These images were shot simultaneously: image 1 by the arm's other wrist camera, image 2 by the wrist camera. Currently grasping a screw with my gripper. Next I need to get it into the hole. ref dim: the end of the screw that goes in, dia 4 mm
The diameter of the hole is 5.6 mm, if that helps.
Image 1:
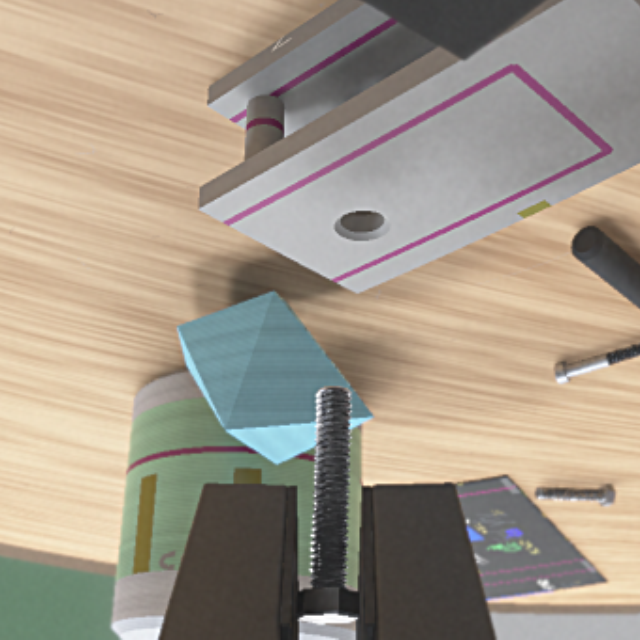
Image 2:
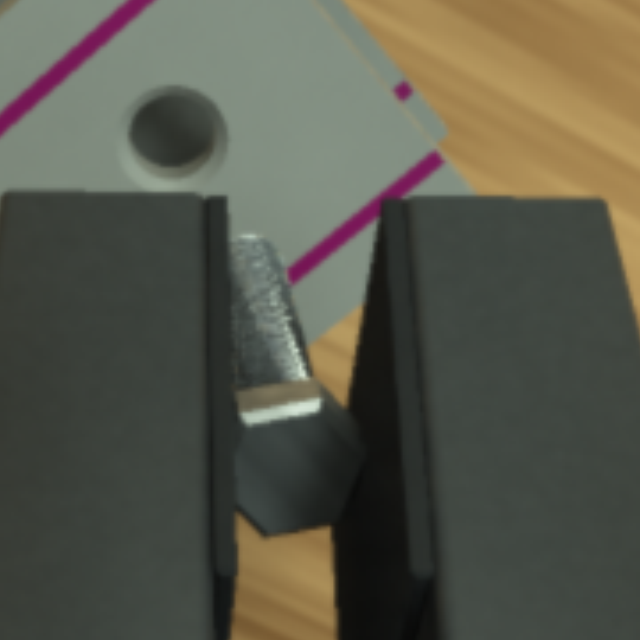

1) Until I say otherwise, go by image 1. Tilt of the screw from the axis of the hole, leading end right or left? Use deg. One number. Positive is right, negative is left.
1
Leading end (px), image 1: (334, 392)
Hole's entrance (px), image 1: (362, 226)
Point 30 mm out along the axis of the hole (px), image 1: (367, 455)
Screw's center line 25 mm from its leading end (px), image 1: (327, 609)
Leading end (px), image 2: (248, 267)
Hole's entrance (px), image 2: (172, 141)
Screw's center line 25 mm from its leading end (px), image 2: (290, 462)
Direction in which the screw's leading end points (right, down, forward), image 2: [-0.02, -0.47, 0.88]
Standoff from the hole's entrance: 22 mm
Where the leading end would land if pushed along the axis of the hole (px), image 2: (229, 145)
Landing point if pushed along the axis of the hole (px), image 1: (333, 225)
